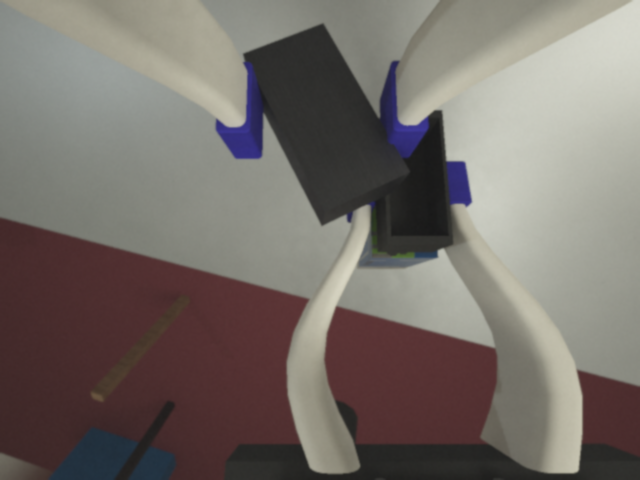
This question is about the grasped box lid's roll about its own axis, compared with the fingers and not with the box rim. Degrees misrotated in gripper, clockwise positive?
-26°
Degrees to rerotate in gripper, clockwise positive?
+26°
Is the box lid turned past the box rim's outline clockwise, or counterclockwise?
counterclockwise
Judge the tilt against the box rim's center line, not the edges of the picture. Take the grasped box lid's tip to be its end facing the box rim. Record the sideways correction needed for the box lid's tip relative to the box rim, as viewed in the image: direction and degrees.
Right, 3°
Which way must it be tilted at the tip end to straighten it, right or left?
right
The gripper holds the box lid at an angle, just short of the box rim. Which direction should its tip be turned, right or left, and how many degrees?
Right, 3 degrees
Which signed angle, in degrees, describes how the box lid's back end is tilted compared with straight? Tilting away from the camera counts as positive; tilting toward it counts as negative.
+2°
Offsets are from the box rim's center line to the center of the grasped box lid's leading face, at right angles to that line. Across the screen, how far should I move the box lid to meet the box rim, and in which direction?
35 mm to the right
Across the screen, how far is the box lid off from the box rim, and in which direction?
35 mm to the left
